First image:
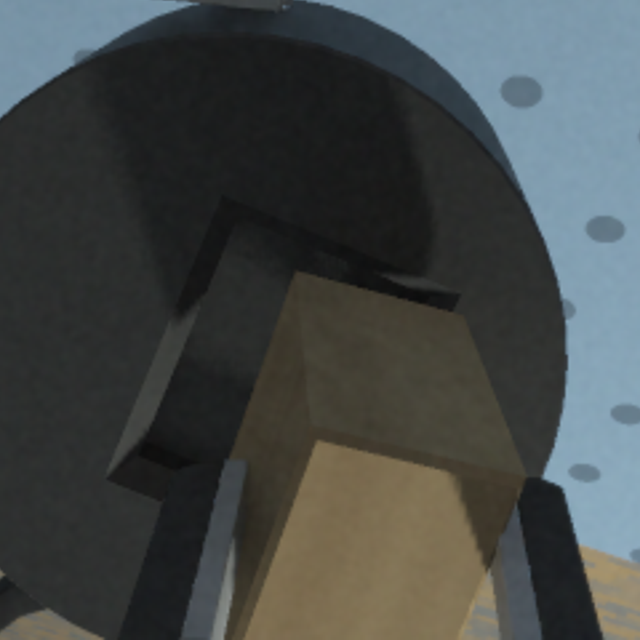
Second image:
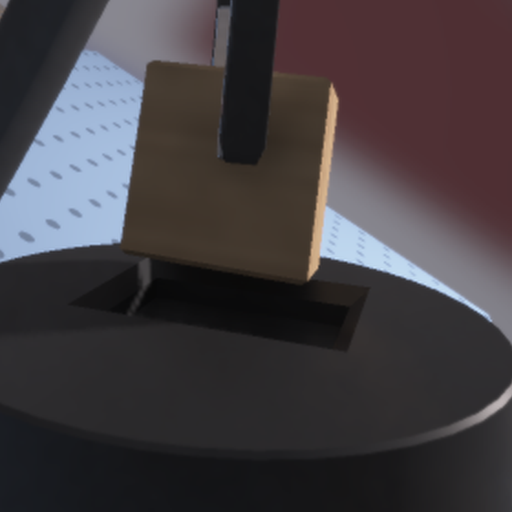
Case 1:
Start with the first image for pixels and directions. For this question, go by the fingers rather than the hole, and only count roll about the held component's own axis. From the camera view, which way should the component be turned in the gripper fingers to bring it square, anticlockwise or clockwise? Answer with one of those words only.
anticlockwise
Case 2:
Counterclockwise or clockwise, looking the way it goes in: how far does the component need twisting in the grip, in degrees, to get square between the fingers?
counterclockwise, 18 degrees
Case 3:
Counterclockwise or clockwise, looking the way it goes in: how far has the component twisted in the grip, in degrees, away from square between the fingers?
clockwise, 18 degrees
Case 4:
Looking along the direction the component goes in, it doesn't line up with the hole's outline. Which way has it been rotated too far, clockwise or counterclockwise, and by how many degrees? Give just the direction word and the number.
counterclockwise 4
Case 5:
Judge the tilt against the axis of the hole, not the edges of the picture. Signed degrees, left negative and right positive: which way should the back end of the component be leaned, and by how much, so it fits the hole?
-8°
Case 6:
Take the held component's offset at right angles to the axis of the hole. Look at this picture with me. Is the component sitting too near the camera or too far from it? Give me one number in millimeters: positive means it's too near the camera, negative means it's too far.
+0.9 mm
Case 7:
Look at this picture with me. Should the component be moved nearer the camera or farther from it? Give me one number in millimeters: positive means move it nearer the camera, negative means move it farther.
-0.9 mm
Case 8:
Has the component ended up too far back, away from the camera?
No
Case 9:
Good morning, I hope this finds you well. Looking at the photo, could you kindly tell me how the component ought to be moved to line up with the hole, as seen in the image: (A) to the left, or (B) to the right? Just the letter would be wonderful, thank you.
A
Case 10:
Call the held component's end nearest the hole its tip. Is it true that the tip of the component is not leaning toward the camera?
No
